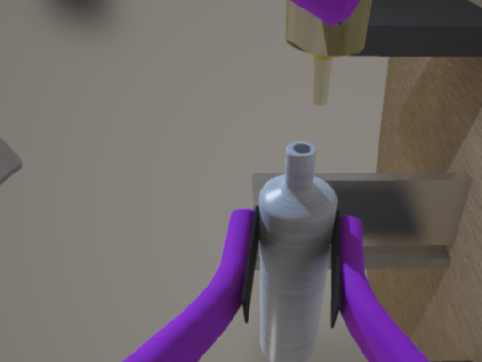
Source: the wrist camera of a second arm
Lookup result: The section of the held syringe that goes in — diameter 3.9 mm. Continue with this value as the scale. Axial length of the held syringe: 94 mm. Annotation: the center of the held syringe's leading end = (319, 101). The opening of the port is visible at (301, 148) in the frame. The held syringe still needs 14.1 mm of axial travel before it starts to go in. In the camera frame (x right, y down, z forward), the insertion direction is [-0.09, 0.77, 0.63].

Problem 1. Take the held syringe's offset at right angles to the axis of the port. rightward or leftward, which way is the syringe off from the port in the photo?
rightward
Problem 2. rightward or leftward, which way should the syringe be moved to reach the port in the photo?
leftward
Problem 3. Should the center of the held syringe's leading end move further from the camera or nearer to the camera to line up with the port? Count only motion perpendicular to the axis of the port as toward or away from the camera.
Further
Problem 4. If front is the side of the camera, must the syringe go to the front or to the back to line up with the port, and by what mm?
To the back, 3 mm.
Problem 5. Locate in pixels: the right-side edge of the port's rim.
(311, 149)
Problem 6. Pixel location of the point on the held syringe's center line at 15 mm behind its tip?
(326, 29)
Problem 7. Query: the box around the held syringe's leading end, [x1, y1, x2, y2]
[312, 98, 326, 105]
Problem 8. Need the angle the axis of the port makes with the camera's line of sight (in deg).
59°
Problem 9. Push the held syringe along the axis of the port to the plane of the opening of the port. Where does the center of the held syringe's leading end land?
(314, 157)
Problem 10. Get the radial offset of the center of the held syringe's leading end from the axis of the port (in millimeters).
5 mm
